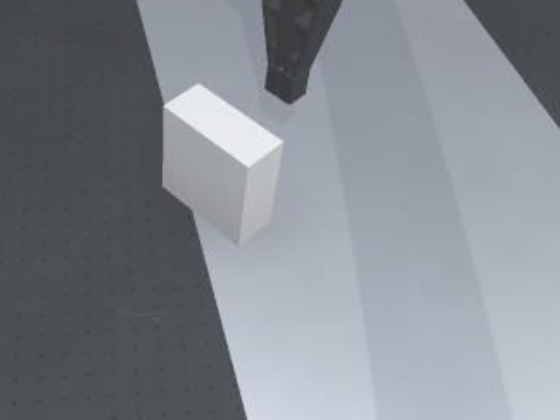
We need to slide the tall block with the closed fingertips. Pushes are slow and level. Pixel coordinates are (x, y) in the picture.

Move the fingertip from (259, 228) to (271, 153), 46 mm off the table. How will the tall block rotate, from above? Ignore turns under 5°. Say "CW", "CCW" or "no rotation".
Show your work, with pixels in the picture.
In the picture, it goes mostly up.
The center of mass is at (218, 165). Projected to the push's height, it's at (220, 143).
The push's line passes right of the center of mass.
Pushing up, right of the center of mass, turns it counterclockwise.
Answer: CCW
